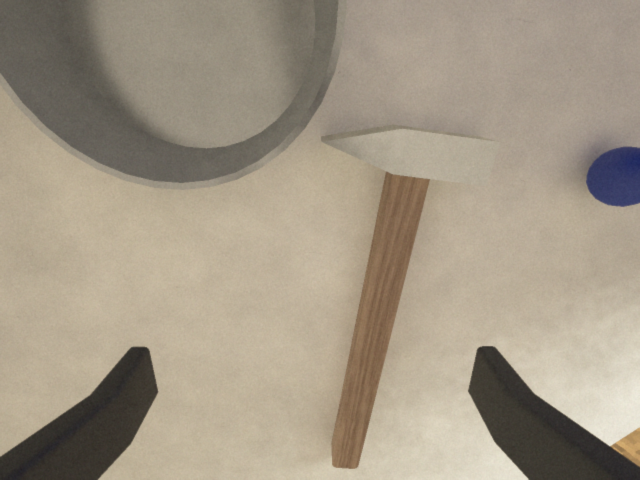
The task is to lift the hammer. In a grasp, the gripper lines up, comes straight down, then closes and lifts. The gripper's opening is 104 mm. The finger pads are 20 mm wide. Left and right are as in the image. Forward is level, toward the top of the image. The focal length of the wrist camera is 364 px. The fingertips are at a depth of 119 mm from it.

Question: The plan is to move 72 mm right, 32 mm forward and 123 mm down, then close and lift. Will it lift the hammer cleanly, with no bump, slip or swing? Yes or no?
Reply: Yes
